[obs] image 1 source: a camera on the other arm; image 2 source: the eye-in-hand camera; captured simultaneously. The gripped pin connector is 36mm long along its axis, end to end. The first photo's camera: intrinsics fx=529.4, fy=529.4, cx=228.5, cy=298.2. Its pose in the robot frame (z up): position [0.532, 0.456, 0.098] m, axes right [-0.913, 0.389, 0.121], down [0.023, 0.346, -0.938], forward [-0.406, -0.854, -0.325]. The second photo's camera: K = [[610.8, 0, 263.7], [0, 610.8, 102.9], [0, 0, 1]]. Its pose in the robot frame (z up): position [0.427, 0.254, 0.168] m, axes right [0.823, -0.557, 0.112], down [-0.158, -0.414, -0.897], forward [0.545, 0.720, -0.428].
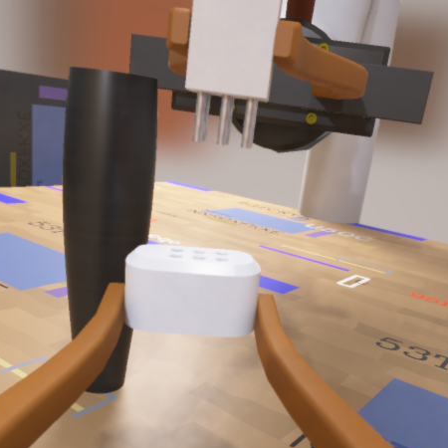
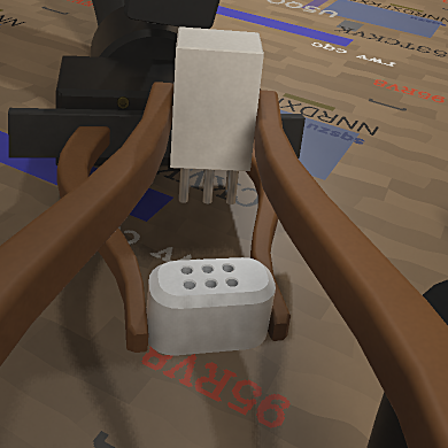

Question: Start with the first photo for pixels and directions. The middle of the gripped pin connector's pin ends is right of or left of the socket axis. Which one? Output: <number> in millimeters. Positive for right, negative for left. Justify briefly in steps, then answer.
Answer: Tip at (222, 144), socket at (199, 254)
Gap along the axis ≈ 24.2 mm
Pushed straight in, it lands at (213, 253)
Its miss has a component of 14.0 px right
Scale that way ≈ 4.42 px/mm
Offset = 14.0 / 4.42 = 3.2 mm
Answer: 3.2
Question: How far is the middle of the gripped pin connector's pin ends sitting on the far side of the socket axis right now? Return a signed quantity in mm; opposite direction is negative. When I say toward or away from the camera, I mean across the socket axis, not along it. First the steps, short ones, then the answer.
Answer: The first photo: tip at (222, 144), socket at (199, 254)
The second photo: tip at (207, 194), socket at (209, 275)
Let g be the gap along the axis, d the offset away from the first photo's camera, and s the offset to the right in the first photo
s ≈ 3.2 mm
In the first photo it looks 23.7 mm out along the axis: 0.96 g + 0.26 d = 23.7
In the second photo it looks 16.9 mm out along the axis: 0.76 g - 0.63 d - 0.14 s = 16.9
Solving: g = 24.2 mm, d = 1.7 mm
Answer: 1.7
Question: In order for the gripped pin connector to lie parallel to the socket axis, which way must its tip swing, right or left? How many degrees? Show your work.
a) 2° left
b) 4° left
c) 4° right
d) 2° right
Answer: Tip at (222, 144)
20 mm back along its center line: (235, 41)
If it were straight, that would be at (231, 40)
The difference has a component of 3.6 px right
At about 4.99 px/mm, that's 3.6 / 4.99 = 0.7 mm
Its tail end leans asin(0.7 / 20) = 2° that way, so its tip points left
Answer: d
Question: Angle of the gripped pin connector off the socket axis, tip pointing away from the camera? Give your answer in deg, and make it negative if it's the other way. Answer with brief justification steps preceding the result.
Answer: If it were straight, the gripped pin connector would be seen about 86° from end-on
It's seen about 87° from end-on
Its tail end leans 87 - 86 = 1° farther from the camera, so its tip points closer to the camera
Answer: -1
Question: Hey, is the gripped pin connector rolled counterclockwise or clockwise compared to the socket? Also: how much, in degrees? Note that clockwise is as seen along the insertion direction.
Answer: 9° clockwise
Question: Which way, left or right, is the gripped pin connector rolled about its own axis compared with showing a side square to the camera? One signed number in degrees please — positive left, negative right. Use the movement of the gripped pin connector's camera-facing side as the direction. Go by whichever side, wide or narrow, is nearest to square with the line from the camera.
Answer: 6
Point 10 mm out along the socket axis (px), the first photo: (202, 210)
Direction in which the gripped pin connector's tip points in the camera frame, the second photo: [-0.11, 0.89, 0.44]
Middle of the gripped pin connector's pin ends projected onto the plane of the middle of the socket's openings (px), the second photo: (196, 280)
